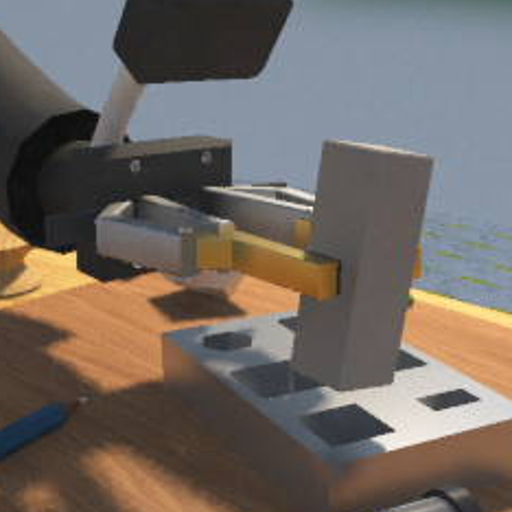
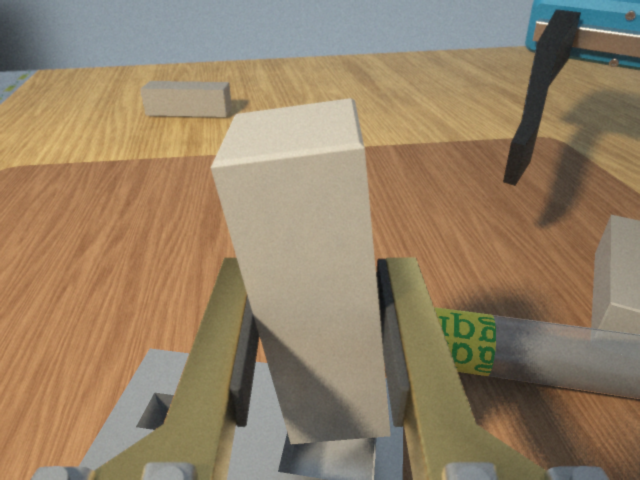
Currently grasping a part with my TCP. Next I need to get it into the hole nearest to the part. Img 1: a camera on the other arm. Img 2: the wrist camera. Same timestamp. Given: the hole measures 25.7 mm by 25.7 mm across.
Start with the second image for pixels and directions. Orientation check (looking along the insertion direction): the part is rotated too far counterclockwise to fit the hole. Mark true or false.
True

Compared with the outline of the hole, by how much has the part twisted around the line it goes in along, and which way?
Anticlockwise, 8.9°.

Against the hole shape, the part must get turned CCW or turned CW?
CW

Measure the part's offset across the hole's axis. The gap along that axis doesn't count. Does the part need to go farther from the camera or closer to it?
Farther from the camera, by 1 mm.

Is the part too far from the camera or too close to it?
Too close to the camera, by 1 mm.

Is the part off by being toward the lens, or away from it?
Toward the lens, 1 mm.

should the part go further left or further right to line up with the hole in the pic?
further left

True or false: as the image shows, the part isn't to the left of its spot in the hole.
True

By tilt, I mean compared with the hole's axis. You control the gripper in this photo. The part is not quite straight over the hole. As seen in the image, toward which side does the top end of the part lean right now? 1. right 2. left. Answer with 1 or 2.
2

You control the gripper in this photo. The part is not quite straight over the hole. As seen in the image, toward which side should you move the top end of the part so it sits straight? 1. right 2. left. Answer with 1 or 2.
1

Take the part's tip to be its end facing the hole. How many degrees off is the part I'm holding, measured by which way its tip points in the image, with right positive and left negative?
7.9°
